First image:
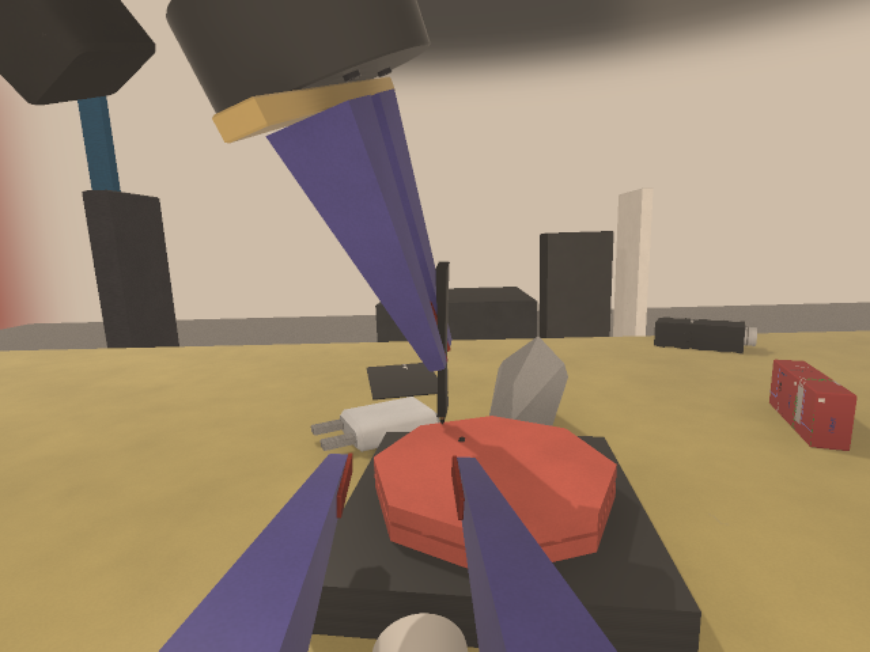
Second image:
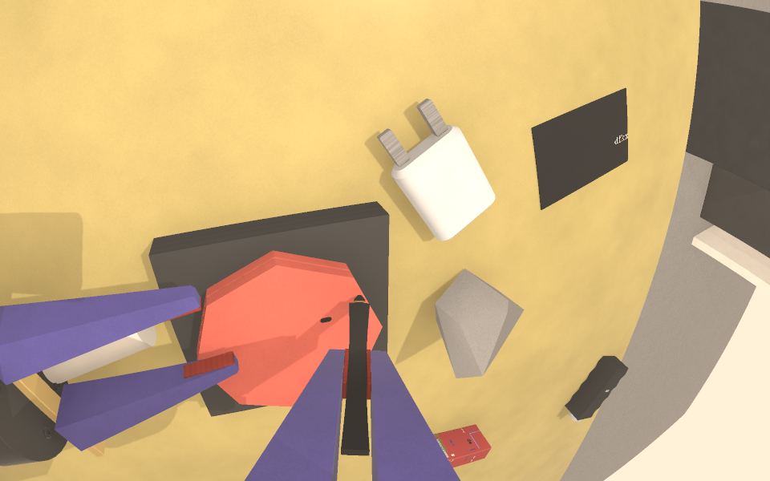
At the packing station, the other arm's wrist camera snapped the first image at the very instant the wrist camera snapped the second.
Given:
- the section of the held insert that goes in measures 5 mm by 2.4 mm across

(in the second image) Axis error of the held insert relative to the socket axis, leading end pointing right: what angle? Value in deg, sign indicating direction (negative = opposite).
20

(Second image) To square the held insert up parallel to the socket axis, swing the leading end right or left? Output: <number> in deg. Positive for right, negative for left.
-20

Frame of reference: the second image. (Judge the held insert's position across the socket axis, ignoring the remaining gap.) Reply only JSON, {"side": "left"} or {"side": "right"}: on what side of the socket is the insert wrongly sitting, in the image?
{"side": "right"}

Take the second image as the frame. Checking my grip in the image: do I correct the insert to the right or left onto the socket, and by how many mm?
Left, 17.9 mm

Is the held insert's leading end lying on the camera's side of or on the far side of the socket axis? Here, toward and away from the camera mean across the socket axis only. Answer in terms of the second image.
Camera's side

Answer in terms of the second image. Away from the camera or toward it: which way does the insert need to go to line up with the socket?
away

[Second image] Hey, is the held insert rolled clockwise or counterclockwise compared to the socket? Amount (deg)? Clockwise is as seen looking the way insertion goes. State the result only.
3 degrees clockwise

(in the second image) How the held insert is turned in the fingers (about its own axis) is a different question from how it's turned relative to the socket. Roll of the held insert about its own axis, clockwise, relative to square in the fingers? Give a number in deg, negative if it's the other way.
0
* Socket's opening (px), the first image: (461, 439)
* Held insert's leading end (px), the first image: (442, 422)
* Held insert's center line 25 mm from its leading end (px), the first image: (442, 377)
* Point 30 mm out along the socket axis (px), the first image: (460, 368)
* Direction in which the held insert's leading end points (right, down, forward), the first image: [0.01, 0.86, 0.50]
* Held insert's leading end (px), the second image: (359, 296)
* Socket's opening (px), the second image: (325, 319)
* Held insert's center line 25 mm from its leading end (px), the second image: (358, 337)
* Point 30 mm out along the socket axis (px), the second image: (345, 366)
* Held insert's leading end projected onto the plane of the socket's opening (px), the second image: (359, 295)
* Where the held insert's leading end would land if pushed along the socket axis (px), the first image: (442, 424)

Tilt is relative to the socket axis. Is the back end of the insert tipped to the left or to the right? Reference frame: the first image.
right

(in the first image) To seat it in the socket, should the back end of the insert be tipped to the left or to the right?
left

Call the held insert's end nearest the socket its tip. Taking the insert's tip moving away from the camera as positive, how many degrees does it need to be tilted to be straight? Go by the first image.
-20°

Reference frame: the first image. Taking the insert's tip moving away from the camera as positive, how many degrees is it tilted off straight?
20°

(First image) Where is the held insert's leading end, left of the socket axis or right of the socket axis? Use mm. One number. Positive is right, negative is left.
-7.9
